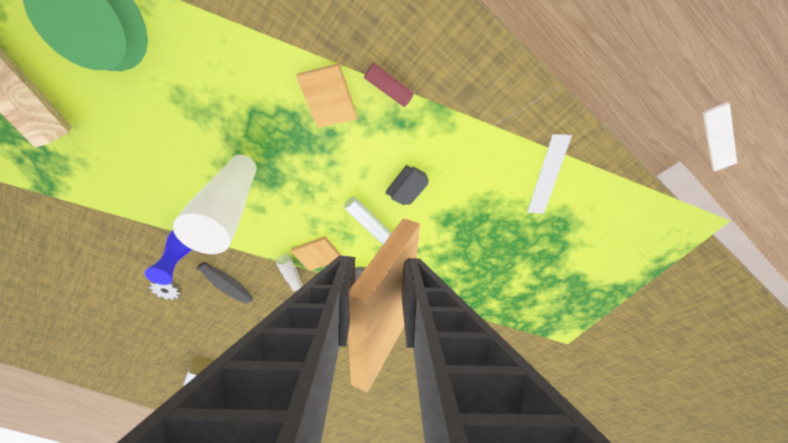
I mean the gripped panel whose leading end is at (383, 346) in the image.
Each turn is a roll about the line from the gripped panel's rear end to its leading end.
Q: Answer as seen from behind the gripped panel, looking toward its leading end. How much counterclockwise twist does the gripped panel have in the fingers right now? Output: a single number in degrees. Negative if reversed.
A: -25.6
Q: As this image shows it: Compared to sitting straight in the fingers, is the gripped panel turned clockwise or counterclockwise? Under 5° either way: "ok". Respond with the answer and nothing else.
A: Clockwise
